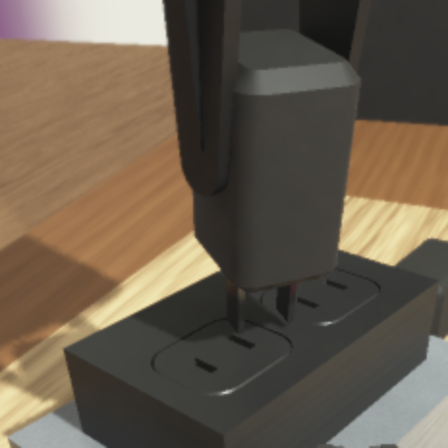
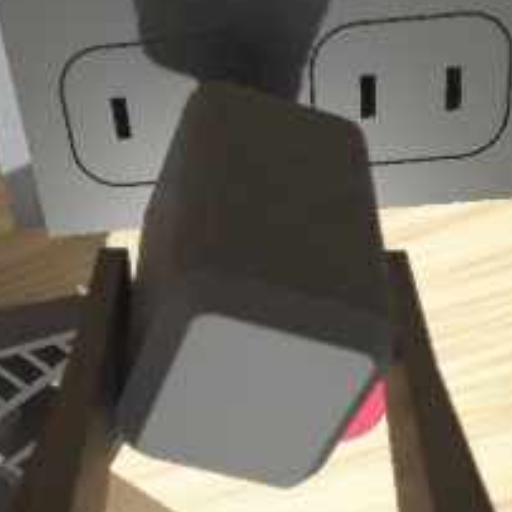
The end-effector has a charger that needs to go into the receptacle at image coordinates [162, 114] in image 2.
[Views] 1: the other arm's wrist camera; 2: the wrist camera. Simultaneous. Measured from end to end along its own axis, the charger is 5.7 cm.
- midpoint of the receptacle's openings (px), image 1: [222, 353]
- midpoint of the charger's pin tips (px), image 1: [260, 321]
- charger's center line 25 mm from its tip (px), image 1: [264, 220]
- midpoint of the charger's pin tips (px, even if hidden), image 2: [251, 111]
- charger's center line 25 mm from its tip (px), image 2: [251, 214]
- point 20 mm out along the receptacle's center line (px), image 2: [154, 181]
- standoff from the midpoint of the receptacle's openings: 2 mm
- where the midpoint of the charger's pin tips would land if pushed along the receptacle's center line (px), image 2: [251, 105]
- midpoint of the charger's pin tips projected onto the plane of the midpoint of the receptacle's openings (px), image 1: [260, 329]
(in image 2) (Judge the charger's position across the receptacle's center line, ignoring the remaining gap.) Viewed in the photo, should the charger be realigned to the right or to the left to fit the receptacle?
Left
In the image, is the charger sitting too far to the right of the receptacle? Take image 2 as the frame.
Yes
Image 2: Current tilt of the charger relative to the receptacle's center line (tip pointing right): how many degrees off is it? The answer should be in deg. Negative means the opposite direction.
+1
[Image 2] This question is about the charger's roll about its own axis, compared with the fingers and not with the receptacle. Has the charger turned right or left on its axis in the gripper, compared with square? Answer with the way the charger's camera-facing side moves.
right
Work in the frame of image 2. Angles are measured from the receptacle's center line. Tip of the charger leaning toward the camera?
Yes
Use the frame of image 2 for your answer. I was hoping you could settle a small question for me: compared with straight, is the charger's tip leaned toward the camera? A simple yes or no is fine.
Yes
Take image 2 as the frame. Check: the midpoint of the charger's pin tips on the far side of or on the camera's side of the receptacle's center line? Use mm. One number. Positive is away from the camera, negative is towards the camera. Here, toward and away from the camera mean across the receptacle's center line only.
-2
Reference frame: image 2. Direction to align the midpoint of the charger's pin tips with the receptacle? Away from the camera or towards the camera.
away
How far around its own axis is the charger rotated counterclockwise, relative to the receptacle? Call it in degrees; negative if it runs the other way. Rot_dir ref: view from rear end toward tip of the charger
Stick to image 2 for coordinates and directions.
-25
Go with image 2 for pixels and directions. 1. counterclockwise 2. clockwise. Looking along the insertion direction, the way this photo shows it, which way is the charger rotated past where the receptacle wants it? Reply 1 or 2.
2
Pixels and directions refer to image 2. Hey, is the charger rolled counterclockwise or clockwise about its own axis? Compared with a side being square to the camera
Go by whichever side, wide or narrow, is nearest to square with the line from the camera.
clockwise
